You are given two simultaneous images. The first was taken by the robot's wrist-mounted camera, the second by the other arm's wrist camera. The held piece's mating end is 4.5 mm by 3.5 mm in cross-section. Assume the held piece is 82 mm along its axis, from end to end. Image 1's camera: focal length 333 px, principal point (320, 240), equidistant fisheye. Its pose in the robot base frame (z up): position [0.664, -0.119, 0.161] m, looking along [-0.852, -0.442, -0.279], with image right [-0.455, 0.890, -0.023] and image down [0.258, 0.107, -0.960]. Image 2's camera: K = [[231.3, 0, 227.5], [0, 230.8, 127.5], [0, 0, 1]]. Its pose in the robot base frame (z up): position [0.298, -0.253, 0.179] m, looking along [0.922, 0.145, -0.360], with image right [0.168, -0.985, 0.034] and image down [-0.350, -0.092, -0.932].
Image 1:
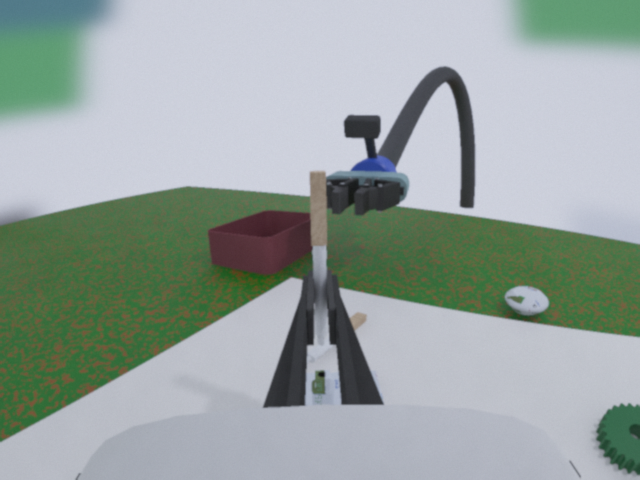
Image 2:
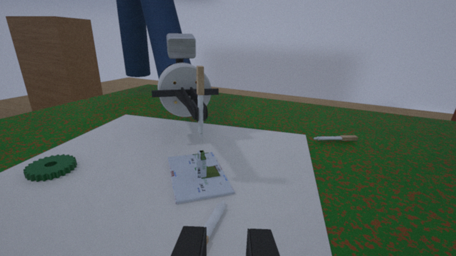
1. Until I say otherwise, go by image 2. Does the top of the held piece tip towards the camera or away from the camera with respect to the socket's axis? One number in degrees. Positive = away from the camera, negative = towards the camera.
0
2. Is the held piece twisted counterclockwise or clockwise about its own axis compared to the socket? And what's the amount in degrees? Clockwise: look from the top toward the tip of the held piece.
Hard to tell from this view: somewhere between 28° clockwise and 14° counterclockwise. I'd look again from closer, or from another side.
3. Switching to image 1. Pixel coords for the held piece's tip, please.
(321, 344)
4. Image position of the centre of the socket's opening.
(322, 374)
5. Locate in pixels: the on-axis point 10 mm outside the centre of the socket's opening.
(322, 359)
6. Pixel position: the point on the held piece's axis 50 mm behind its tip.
(319, 246)
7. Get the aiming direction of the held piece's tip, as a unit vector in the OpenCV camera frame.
[0.02, 0.96, 0.28]
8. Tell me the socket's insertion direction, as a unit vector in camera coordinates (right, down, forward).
[0.02, 0.96, 0.28]
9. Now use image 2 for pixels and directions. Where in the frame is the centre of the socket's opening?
(200, 151)
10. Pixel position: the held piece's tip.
(200, 137)
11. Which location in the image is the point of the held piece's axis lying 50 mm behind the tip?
(200, 95)
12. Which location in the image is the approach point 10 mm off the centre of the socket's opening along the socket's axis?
(200, 144)
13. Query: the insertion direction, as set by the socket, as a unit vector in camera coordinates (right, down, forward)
[-0.03, 0.93, 0.36]
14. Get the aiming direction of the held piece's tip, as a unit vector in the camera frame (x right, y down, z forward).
[-0.03, 0.93, 0.36]
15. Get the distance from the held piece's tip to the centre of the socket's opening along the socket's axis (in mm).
19.4 mm
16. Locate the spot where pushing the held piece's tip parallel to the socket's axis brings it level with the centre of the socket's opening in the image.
(200, 151)
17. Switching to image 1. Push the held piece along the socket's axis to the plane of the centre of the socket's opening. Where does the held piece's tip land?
(322, 374)
